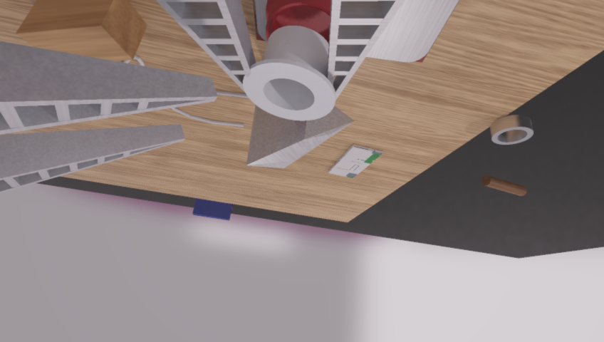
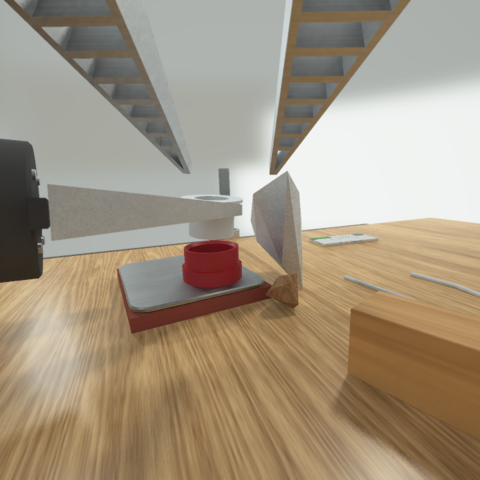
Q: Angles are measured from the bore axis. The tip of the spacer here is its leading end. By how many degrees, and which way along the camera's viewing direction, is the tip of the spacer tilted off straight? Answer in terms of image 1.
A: 2° toward the camera
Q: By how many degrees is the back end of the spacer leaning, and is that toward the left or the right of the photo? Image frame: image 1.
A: 4°, toward the left.
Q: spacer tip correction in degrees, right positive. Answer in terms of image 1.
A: -4
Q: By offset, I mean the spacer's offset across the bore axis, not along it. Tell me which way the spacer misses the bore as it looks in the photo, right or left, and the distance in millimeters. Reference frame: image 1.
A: Left, 1.7 millimeters
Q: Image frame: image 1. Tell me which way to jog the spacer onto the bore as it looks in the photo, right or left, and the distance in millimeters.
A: Right, 1.7 millimeters
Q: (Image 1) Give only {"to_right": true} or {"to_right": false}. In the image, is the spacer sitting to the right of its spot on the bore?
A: {"to_right": false}
